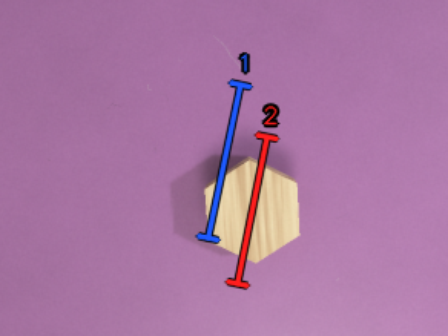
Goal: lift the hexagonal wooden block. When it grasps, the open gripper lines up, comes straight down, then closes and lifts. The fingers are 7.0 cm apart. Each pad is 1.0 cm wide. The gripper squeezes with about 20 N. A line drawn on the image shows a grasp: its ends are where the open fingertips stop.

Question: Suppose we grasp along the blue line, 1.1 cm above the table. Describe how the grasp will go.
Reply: A finger hits the hexagonal wooden block on the way in.
